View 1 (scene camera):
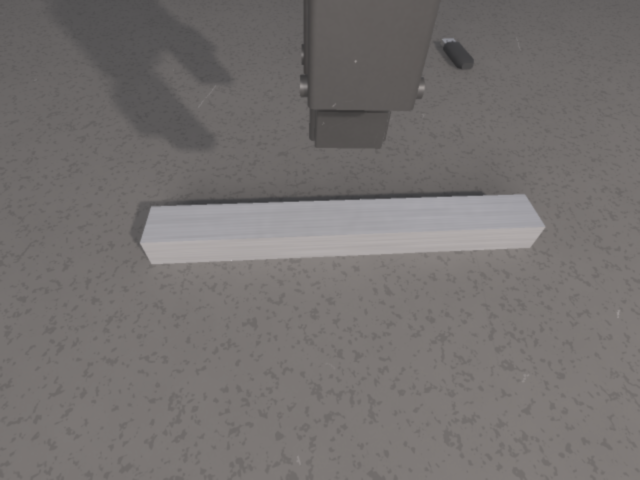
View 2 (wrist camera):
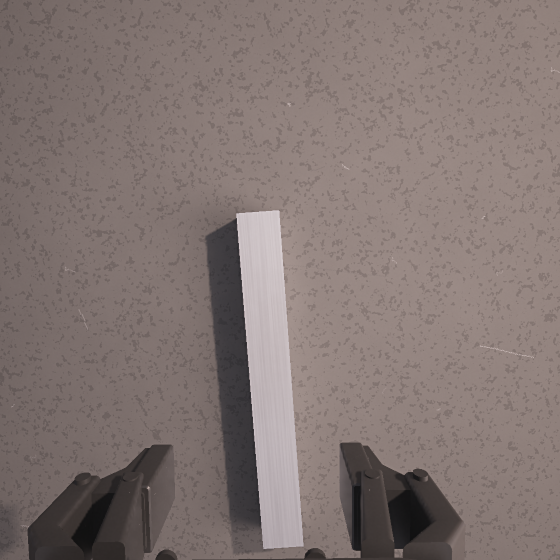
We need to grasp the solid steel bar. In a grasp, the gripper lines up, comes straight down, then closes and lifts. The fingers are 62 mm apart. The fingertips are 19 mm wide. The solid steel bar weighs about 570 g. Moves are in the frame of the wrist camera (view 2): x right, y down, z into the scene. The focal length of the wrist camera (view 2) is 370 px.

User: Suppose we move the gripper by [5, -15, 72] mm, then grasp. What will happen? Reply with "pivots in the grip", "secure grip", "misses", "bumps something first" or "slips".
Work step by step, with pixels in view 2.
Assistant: Open fingertips: [219, 380] and [327, 379]
Their height above the table: 11 mm
Way in: clear.
The fingers overlap it by 5 mm from their tips.
Width at the pads: 24 mm
Once gripped, the pads press on it head-on.
Weight: about 570 g
Center of mass: [271, 380], 1 mm horizontally from the middle of where it's gripped
The pads can hold that.
Answer: secure grip

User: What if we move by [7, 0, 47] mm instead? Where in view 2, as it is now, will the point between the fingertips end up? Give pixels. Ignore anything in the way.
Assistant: [276, 422]

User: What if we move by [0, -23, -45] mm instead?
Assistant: [245, 471]

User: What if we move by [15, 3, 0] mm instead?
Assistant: [297, 478]

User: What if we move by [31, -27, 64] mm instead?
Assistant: [319, 361]

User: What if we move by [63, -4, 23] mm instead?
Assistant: [402, 435]

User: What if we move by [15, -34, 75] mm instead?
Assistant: [290, 346]

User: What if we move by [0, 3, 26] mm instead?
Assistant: [259, 447]
